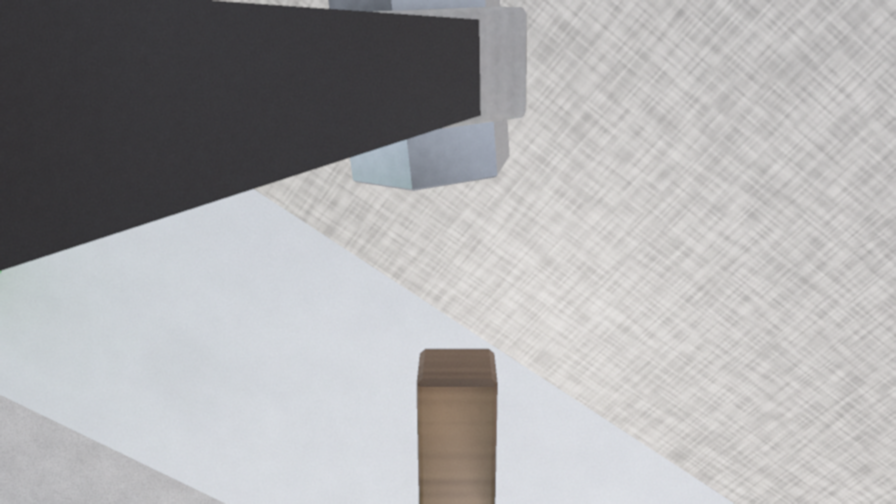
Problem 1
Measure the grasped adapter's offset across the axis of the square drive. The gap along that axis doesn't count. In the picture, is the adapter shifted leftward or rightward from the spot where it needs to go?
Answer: It's shifted leftward.

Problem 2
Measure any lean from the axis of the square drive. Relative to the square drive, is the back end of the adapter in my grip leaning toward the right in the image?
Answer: No

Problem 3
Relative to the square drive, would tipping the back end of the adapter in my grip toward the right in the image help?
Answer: Yes

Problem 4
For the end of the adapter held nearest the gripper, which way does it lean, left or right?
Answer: left

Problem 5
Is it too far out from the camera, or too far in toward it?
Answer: Too far out from the camera, 12.1 mm.

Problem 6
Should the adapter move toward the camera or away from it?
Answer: toward
